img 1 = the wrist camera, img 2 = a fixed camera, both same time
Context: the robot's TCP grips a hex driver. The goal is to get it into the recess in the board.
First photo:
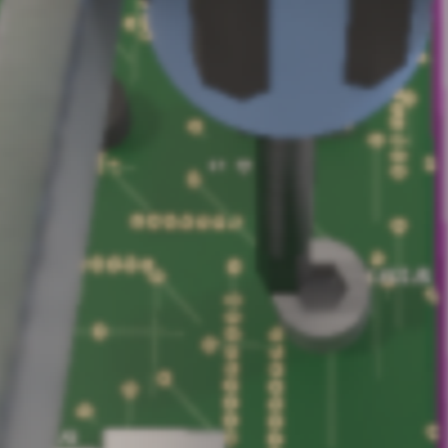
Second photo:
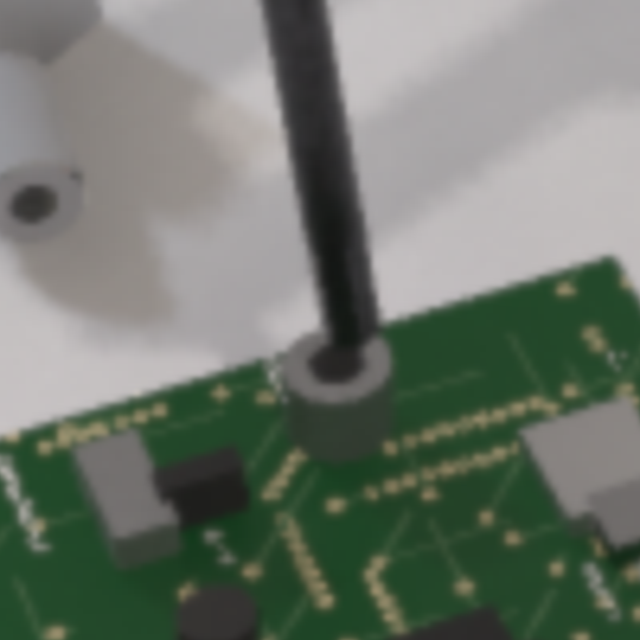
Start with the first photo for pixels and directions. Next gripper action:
Tilt the hex driver's rear end 2.2° left and 4.7° down in the image, pivoting on its leading end. Shift the hex driver 3.0 mm right. Then guide it straight in.
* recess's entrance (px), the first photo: (320, 287)
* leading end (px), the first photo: (283, 274)
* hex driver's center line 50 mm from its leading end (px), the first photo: (287, 22)
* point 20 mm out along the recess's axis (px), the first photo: (316, 223)
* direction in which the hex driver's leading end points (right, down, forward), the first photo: [0.03, 0.57, 0.82]
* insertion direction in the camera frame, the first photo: [0.07, 0.50, 0.86]
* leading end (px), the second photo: (352, 332)
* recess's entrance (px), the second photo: (336, 363)
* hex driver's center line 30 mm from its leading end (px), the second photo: (297, 24)
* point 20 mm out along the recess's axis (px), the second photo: (326, 165)
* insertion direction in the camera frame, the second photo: [-0.10, 0.79, 0.61]
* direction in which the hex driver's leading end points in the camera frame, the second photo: [-0.01, 0.79, 0.62]
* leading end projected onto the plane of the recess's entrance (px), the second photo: (355, 388)
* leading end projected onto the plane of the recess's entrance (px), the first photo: (285, 291)
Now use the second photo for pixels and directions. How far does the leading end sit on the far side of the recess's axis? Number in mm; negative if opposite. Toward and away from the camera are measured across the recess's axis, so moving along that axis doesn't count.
-2.7
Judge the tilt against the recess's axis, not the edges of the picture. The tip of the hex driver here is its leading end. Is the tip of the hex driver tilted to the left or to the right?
The tip is tilted to the right.
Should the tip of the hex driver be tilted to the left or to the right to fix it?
The tip should be tilted to the left.
